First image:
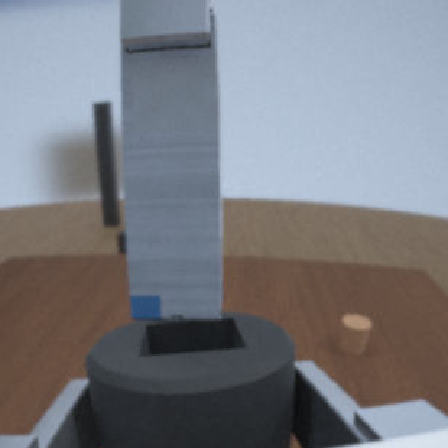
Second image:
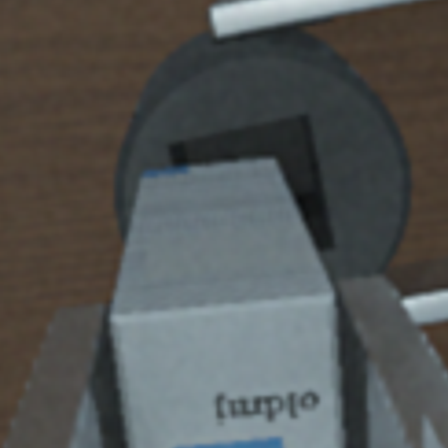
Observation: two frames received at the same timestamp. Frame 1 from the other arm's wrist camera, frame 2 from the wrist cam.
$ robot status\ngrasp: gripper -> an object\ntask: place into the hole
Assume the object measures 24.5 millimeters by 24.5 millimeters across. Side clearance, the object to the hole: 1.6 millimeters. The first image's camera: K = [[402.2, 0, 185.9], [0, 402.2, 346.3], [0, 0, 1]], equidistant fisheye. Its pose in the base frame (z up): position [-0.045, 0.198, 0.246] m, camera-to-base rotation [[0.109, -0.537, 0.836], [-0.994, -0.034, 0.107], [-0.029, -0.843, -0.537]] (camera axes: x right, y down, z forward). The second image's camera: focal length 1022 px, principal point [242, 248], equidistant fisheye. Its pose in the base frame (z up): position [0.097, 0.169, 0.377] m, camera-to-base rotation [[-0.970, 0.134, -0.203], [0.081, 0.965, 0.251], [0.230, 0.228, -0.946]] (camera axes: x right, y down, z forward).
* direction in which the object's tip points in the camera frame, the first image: [0.02, 0.93, 0.37]
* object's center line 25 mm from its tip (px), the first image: [178, 225]
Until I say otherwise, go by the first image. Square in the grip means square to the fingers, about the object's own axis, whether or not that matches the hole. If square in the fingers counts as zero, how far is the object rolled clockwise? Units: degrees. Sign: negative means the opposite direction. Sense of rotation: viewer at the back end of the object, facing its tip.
0
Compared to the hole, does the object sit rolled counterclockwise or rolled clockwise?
clockwise
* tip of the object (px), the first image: [180, 308]
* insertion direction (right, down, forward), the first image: [0.08, 0.94, 0.35]
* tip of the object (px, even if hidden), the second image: [214, 227]
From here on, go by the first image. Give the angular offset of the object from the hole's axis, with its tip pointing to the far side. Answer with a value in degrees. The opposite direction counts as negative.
2
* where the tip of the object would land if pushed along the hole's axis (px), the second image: [214, 218]
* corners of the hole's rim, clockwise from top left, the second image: [167, 144], [309, 113], [335, 248], [199, 278]
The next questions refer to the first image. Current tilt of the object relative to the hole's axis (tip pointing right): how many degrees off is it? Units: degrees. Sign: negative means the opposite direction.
-3
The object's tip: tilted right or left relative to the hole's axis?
left
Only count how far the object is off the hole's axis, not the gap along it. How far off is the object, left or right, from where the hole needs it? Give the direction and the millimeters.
2.5 mm left
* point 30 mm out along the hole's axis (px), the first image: [182, 229]
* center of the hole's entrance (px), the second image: [253, 197]
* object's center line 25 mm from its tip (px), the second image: [218, 264]
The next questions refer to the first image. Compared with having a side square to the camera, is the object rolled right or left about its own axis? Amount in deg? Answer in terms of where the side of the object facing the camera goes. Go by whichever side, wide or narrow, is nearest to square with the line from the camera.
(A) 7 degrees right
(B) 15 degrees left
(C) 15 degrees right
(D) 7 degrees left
D
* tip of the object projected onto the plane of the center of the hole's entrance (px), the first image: [181, 327]
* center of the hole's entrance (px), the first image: [191, 335]
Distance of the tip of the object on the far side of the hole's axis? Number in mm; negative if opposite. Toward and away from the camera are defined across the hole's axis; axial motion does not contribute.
8.3
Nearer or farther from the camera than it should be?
farther
